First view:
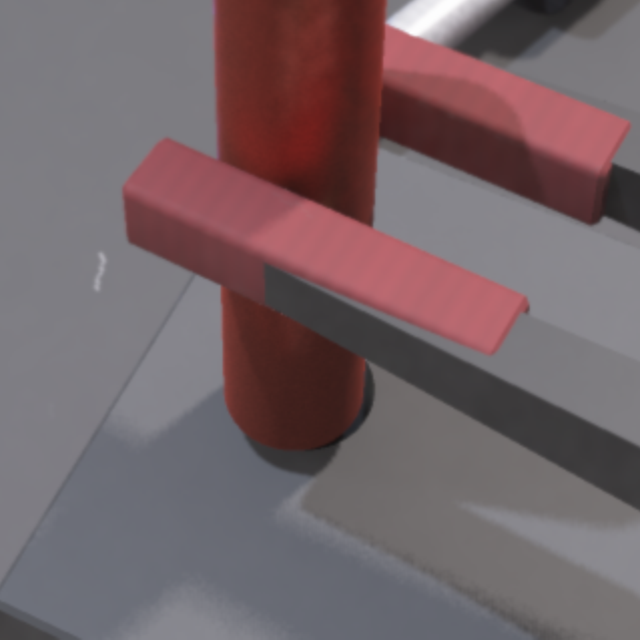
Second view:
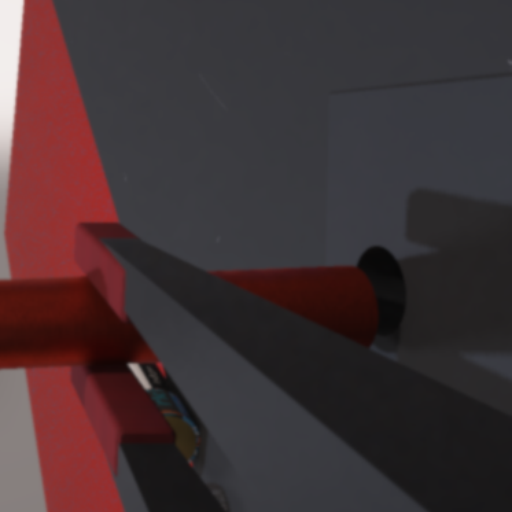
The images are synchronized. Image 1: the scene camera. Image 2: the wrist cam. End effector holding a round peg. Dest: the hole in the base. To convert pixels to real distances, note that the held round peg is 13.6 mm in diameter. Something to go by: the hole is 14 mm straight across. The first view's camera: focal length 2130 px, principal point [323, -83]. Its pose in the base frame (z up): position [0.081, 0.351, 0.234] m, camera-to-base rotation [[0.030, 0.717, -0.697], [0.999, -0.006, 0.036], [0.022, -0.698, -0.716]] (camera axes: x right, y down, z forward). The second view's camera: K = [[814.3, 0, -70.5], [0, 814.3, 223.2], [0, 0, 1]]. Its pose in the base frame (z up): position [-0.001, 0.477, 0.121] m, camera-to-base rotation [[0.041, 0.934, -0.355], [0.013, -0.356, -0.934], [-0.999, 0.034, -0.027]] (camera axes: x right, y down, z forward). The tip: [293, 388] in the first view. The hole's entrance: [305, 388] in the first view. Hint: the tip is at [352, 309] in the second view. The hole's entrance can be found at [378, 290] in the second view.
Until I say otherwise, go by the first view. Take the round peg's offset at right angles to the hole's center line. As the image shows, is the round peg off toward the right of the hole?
No

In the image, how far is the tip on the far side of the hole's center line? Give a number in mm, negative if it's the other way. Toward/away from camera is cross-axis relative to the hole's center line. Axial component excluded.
-2.5

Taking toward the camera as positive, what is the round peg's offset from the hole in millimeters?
2.5 mm

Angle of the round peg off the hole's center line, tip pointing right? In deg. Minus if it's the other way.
0
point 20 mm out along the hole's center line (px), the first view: [308, 272]
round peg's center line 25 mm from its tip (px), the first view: [296, 238]
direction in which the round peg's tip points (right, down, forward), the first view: [-0.02, 0.69, 0.72]
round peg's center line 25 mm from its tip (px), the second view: [192, 316]
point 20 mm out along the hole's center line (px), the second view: [250, 295]
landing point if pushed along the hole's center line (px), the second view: [378, 308]
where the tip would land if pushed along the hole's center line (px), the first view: [293, 410]
